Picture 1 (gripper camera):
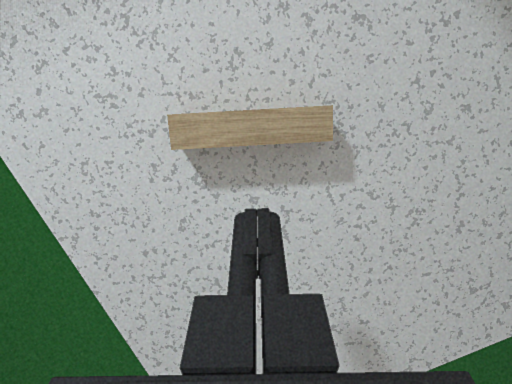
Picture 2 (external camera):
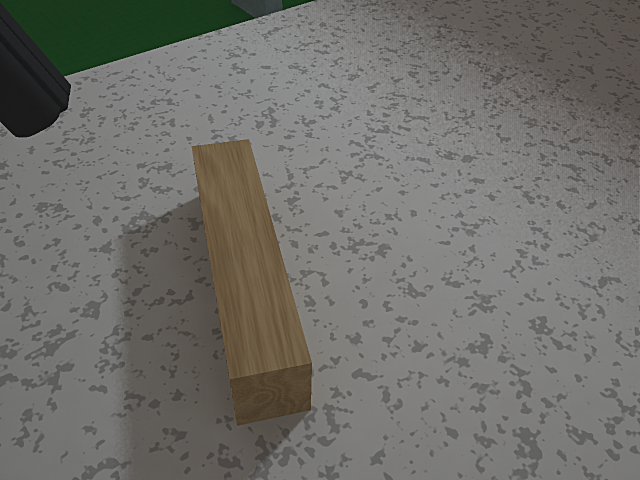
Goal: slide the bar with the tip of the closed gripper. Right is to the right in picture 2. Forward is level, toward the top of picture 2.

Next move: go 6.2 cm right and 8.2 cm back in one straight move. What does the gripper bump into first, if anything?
Nothing
